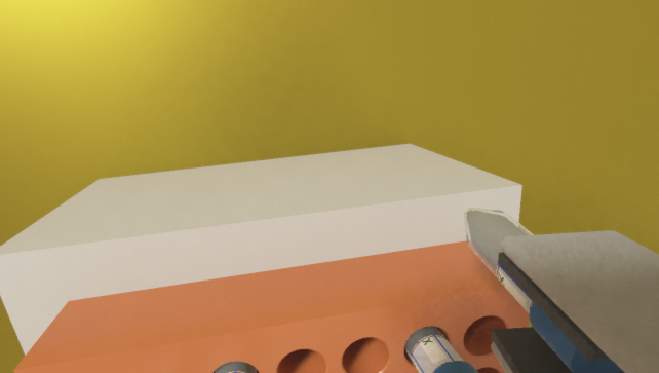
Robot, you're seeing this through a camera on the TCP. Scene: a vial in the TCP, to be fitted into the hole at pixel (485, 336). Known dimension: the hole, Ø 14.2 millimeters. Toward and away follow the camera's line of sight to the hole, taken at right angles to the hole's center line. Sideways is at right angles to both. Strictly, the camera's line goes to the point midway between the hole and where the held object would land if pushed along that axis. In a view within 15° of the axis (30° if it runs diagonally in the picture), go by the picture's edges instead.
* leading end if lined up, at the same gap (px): (488, 339)
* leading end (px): (469, 212)
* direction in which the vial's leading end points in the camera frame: [-0.19, -0.51, 0.84]
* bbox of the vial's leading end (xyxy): [463, 207, 474, 217]
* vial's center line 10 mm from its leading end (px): (488, 230)

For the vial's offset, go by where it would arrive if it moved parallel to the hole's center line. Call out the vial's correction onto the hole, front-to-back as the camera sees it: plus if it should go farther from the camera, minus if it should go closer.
+35.0 mm

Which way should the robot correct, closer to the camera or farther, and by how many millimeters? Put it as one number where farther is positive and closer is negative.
+35.0 mm
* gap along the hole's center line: 1.6 mm

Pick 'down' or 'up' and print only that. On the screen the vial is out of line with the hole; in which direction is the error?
up

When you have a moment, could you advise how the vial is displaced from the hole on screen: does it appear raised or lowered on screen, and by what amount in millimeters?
Raised, 23.7 mm
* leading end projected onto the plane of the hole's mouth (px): (466, 210)

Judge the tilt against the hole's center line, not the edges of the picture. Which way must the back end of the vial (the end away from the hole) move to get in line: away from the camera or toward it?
Toward it

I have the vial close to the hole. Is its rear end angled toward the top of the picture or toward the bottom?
Bottom

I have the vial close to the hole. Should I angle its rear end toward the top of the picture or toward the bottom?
Top
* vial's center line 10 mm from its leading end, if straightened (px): (489, 224)
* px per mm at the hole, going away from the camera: 2.5
